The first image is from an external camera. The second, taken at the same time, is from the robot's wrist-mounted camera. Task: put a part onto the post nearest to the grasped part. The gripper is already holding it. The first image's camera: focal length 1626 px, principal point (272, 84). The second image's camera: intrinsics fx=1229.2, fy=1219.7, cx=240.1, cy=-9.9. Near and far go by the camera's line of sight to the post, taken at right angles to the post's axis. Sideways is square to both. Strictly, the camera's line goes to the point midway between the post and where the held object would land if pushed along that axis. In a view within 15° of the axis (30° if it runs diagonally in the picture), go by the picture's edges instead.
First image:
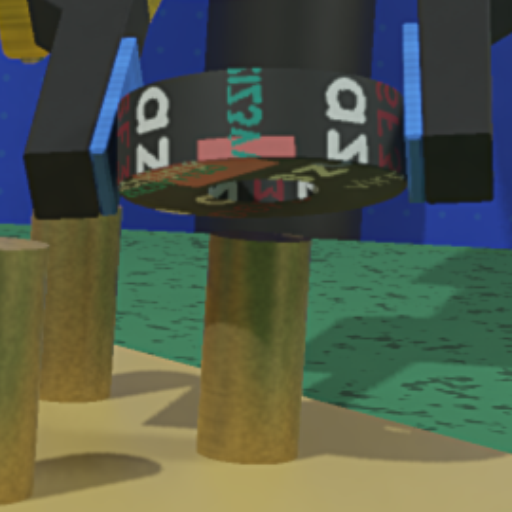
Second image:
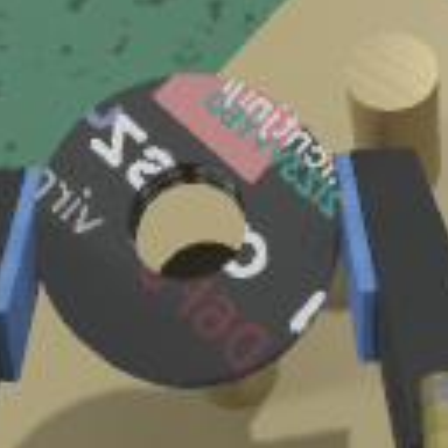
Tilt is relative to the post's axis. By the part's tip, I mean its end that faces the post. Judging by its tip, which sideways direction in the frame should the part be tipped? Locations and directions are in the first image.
Left
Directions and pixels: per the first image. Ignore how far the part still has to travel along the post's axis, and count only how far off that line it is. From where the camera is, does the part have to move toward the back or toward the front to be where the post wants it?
back
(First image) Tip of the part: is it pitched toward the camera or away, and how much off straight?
Toward, 16°
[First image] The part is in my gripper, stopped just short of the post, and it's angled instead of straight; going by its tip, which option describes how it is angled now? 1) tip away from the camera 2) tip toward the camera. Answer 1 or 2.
2
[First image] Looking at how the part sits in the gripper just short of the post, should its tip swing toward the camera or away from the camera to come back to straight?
Its tip should swing 16° away from the camera.
